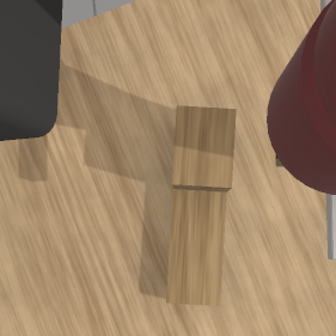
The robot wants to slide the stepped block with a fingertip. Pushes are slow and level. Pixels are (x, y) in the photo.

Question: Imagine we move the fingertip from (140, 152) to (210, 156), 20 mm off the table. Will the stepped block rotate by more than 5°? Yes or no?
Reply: Yes

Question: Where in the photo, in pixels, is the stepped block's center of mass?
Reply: (200, 185)
